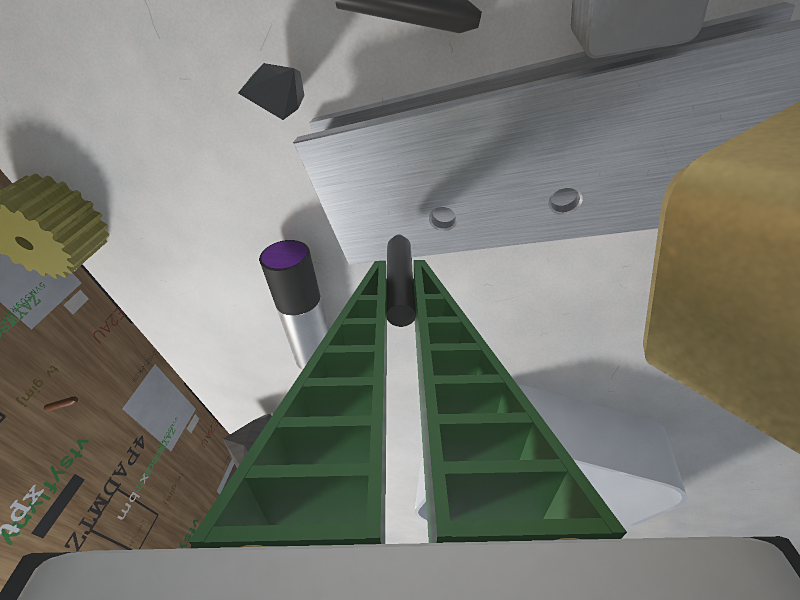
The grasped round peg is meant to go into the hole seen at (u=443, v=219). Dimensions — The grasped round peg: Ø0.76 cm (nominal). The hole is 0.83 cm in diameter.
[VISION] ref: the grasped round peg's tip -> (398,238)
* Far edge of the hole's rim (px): (440,229)
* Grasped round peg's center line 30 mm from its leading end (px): (400,295)
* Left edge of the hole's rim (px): (430,216)
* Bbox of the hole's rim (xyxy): [430, 208, 455, 229]
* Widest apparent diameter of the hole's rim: 25 px
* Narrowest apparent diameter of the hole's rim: 21 px
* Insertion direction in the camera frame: [0.16, -0.70, 0.70]
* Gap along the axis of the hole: 6.6 mm
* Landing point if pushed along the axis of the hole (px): (401,227)
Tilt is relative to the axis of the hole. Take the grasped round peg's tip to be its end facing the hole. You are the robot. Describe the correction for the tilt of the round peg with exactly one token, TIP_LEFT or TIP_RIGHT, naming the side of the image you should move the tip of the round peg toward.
TIP_RIGHT
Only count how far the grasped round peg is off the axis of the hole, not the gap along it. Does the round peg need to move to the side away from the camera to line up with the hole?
No
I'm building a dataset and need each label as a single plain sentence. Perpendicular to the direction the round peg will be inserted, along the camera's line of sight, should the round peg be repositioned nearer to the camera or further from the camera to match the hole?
It should be repositioned nearer to the camera.
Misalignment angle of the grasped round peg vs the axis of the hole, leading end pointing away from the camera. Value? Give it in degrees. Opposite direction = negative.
7
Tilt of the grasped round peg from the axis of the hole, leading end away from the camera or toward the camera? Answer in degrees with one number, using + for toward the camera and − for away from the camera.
-7
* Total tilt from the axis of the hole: 12°
